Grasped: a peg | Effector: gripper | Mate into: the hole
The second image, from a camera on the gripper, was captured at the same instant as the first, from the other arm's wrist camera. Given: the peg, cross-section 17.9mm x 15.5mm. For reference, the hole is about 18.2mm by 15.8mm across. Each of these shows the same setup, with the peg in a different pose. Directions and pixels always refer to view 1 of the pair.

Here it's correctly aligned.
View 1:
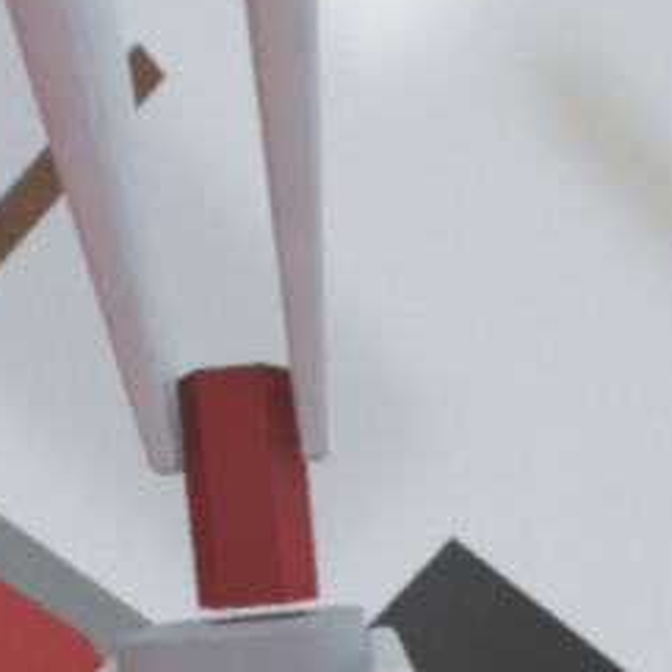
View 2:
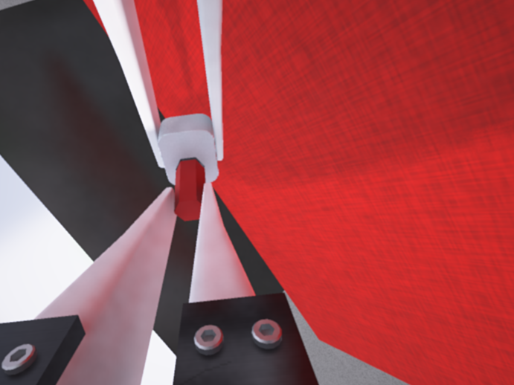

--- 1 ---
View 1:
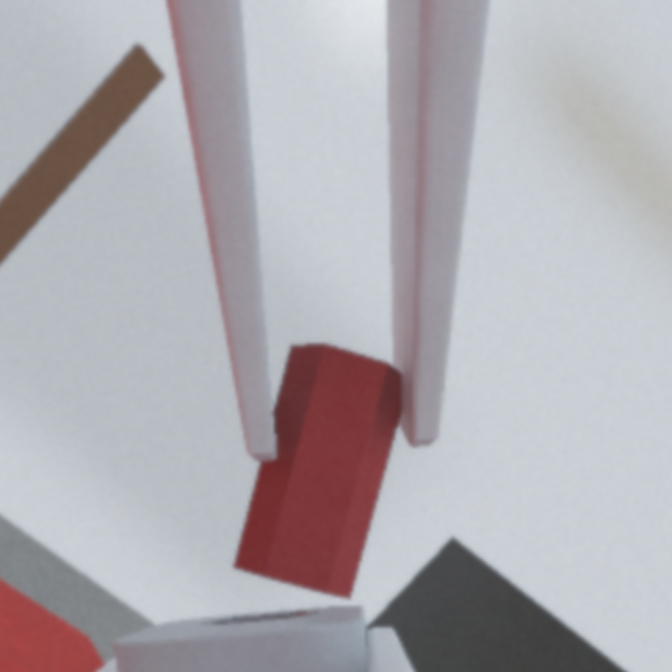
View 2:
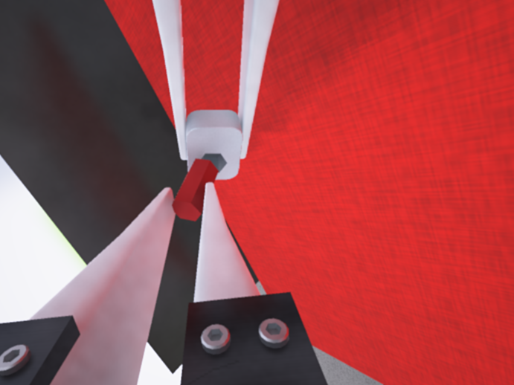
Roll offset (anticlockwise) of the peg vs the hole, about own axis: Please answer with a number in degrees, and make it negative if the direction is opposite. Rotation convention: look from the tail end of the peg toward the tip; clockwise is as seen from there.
8
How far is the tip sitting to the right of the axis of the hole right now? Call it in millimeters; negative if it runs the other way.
5
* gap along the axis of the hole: 4 mm

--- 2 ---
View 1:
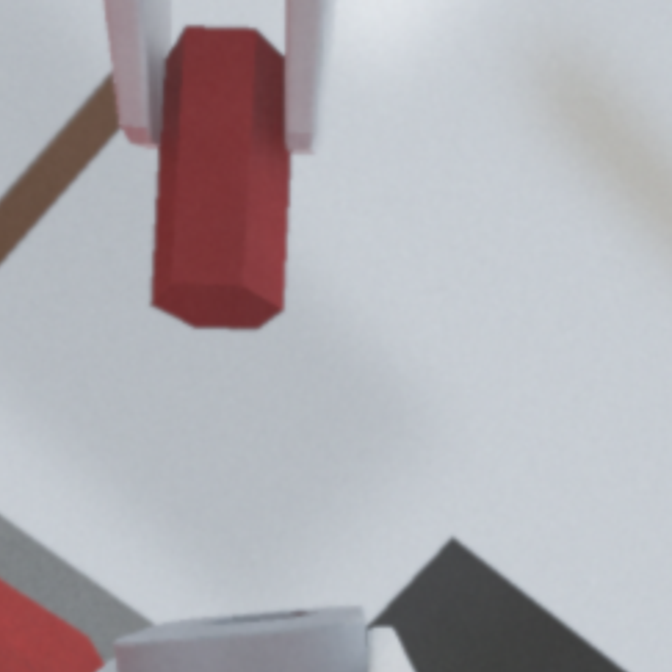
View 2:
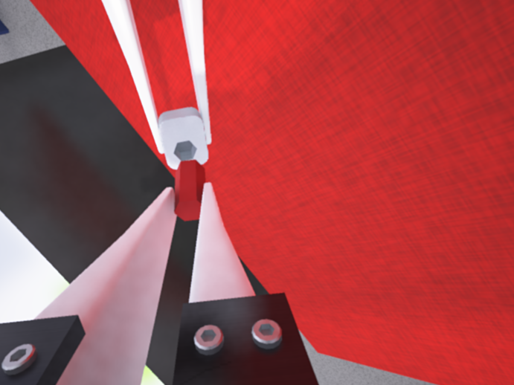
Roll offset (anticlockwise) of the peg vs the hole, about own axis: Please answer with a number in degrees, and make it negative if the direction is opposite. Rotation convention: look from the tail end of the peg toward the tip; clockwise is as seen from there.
0
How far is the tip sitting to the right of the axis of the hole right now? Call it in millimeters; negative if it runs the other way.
-2
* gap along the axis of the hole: 42 mm

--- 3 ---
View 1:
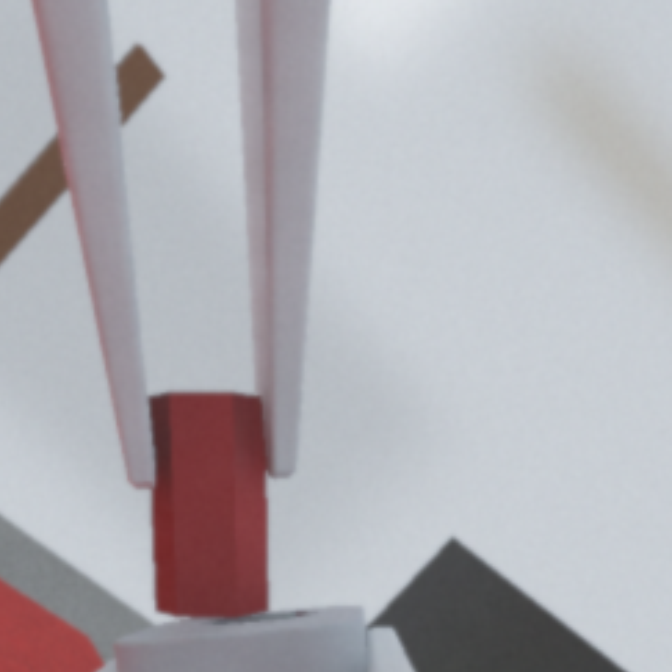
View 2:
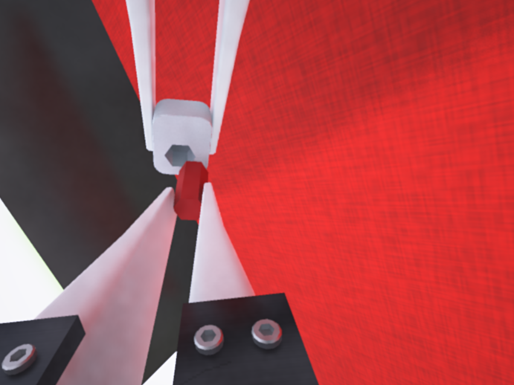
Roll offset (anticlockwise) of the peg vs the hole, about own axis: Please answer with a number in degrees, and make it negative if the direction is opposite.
4
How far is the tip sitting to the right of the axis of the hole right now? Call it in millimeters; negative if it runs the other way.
-7
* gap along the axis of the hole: 1 mm

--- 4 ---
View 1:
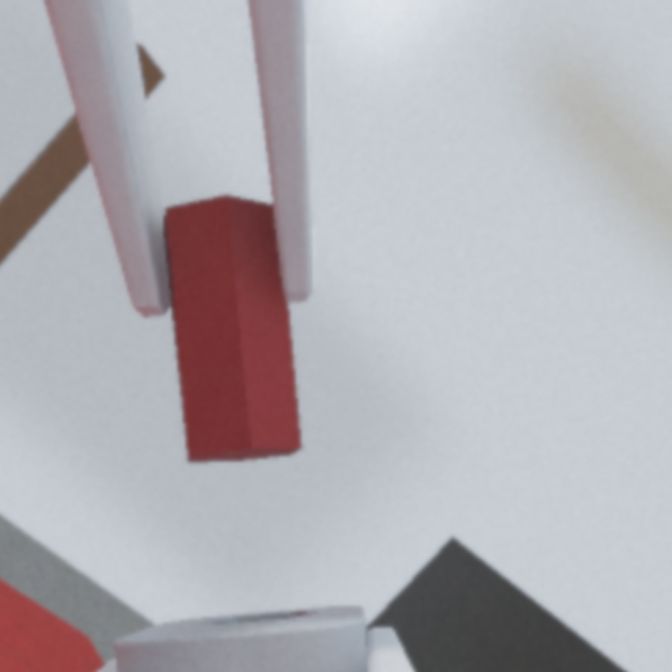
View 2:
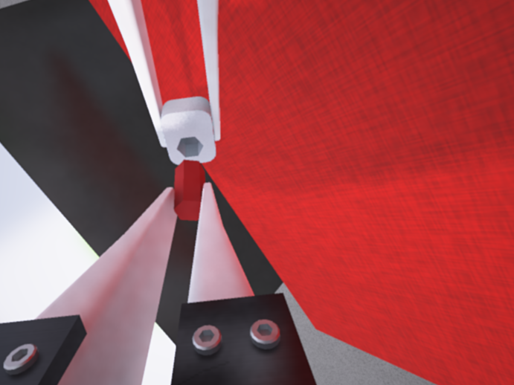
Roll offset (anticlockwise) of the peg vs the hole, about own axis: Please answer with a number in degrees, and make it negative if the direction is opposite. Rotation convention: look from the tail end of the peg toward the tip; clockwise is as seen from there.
-16
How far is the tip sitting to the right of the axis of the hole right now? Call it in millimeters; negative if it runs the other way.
0
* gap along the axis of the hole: 23 mm

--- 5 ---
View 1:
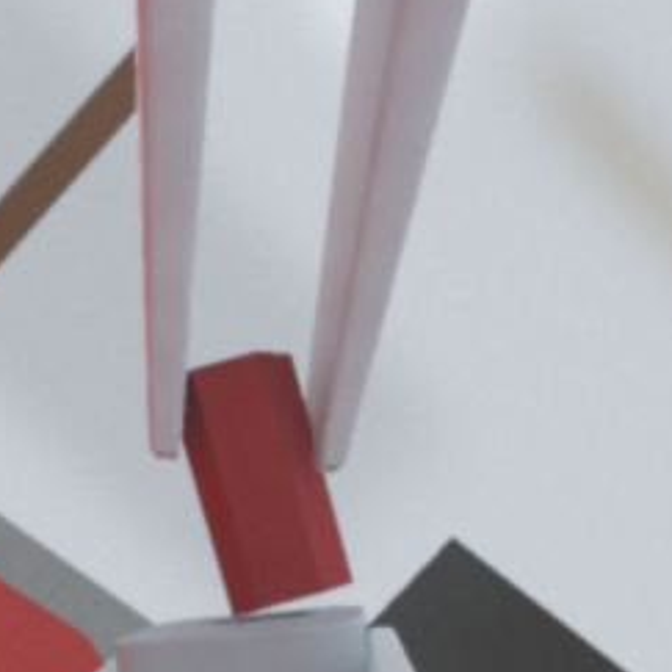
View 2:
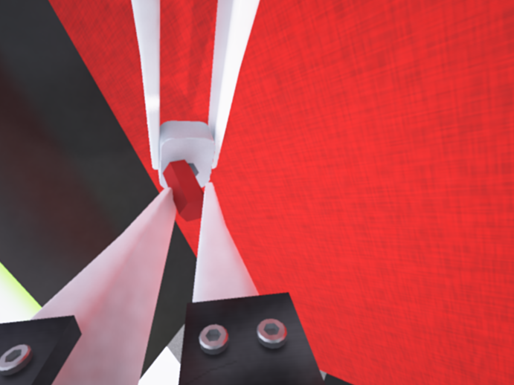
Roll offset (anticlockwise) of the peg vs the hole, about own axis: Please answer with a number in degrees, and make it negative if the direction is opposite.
3
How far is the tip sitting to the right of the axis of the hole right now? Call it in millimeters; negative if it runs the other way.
5
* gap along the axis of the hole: 2 mm
